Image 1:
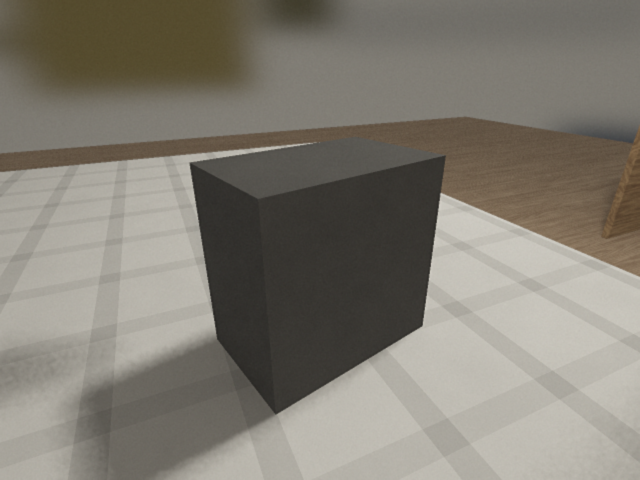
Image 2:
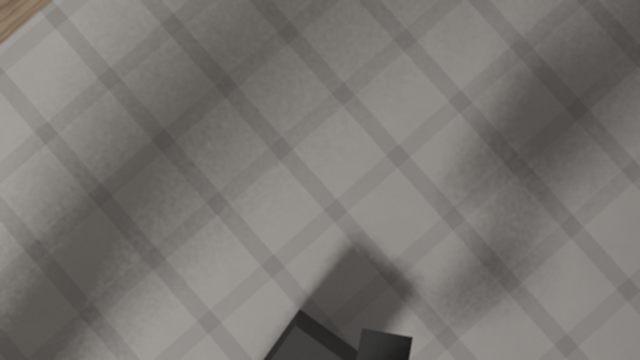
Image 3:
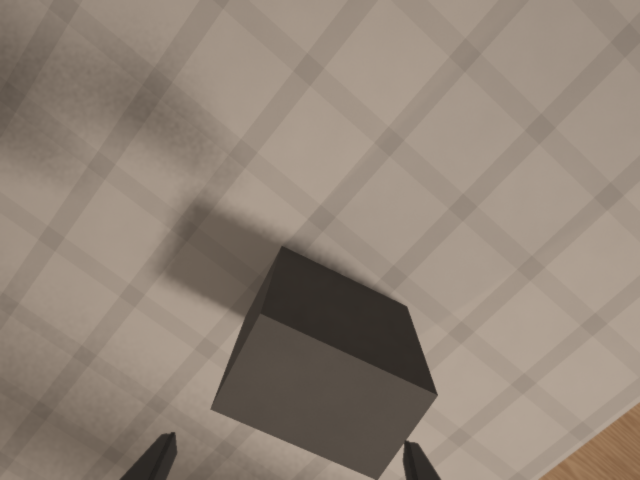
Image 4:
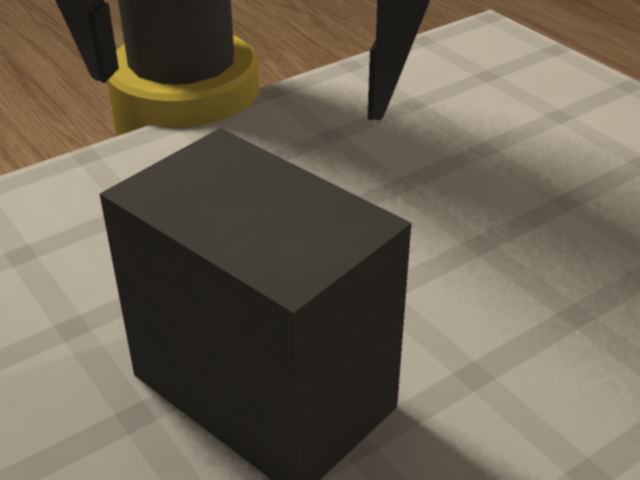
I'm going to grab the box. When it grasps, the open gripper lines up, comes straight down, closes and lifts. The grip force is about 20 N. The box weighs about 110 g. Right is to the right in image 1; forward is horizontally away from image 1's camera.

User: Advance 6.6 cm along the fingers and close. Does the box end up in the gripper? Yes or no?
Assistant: No
